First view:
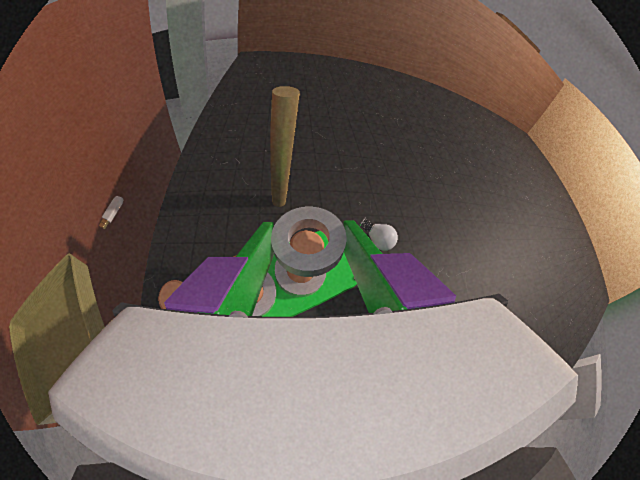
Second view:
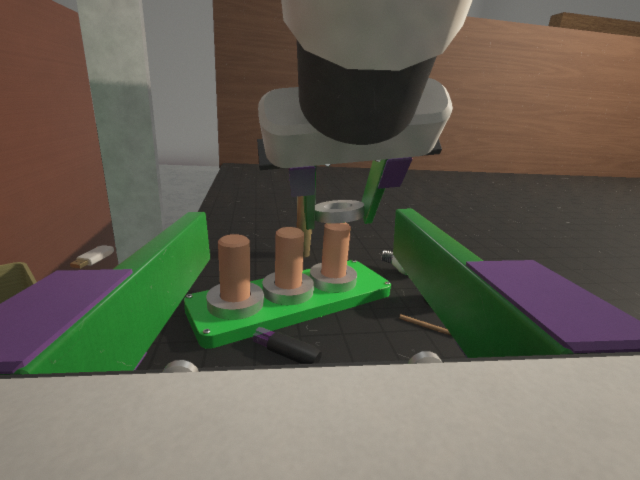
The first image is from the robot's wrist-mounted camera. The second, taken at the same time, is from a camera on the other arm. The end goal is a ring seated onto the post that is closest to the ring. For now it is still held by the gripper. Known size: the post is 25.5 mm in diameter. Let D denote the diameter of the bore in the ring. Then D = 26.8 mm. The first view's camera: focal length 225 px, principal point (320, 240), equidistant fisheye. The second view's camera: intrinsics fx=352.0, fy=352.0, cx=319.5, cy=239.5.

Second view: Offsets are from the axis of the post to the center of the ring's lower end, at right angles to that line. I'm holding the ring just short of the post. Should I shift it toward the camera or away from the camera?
I should shift it away from the camera.
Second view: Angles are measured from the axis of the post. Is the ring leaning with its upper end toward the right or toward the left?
Its upper end is leaning toward the left.
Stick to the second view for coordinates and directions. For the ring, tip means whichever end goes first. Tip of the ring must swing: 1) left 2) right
1
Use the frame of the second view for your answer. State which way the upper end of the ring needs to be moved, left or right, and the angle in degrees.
Right, 8 degrees
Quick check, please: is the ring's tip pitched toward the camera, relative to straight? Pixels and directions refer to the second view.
Yes
